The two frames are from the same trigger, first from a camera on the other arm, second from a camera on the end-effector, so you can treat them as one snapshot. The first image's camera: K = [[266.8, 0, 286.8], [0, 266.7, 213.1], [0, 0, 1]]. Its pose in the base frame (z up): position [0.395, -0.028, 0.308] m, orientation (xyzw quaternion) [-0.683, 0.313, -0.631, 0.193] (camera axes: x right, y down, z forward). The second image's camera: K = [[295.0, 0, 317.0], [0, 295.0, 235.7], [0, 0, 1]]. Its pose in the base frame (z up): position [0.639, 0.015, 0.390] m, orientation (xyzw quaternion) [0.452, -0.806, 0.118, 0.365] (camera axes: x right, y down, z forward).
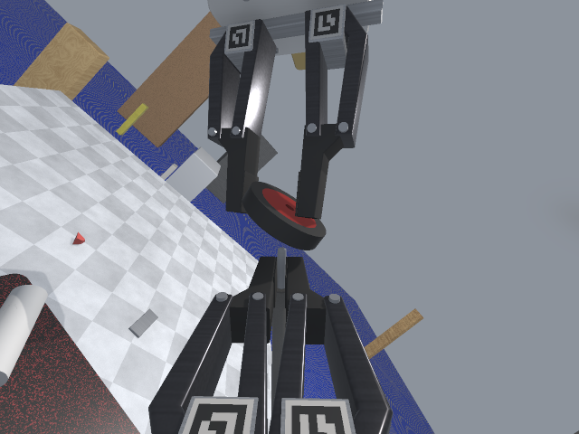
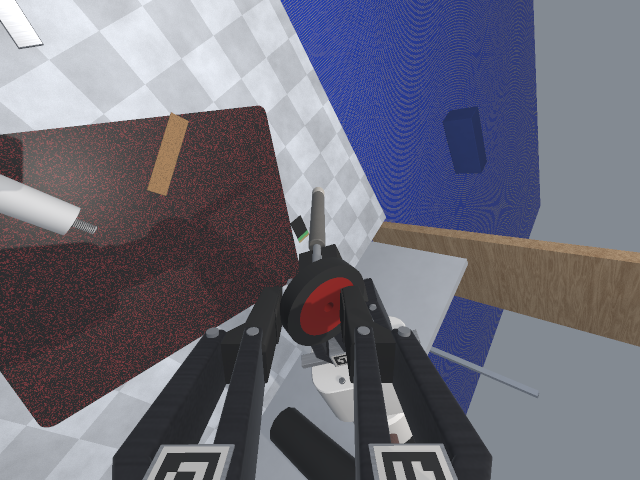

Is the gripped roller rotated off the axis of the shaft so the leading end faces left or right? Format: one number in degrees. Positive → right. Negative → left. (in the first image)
-32
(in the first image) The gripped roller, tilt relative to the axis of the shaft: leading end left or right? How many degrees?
Left, 32°
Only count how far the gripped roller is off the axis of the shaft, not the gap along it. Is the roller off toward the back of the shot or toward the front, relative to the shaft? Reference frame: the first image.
Toward the front
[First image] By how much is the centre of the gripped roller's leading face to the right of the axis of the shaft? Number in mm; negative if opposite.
-1.2
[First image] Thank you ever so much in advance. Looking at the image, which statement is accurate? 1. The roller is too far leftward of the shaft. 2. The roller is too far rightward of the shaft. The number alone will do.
1
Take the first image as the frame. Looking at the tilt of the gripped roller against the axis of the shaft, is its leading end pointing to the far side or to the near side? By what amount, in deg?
Far side, 13°
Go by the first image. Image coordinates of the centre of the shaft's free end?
(281, 248)
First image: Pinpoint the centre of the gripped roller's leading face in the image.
(279, 221)
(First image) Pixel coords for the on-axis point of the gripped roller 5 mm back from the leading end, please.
(284, 214)
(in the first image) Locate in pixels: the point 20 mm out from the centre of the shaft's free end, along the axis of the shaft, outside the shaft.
(282, 213)
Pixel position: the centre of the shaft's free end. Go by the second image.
(316, 268)
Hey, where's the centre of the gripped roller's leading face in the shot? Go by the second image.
(318, 296)
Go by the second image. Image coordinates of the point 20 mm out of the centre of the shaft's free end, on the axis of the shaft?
(315, 290)
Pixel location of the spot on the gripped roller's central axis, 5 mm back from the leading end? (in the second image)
(323, 301)
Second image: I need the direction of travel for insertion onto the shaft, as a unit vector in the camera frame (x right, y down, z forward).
[0.01, -0.47, 0.88]
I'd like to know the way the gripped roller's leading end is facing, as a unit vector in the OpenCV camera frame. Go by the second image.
[-0.56, -0.39, 0.73]
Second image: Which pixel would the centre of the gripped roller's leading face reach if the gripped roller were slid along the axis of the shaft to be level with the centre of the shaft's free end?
(318, 277)
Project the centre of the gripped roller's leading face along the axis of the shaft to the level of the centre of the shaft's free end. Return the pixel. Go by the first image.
(279, 251)
